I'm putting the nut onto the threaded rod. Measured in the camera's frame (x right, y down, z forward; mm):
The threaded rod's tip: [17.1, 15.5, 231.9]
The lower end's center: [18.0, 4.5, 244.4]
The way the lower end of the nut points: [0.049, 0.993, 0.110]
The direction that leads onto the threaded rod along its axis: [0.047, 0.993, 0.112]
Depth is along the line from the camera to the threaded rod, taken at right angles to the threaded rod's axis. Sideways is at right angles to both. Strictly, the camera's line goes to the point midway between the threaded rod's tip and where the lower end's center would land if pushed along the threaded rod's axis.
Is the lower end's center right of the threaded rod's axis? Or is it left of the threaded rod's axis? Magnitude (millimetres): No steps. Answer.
0 mm
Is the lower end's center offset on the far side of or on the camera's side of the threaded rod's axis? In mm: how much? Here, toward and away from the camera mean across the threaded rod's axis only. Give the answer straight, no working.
far side, 14 mm
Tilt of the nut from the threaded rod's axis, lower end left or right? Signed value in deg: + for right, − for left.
0
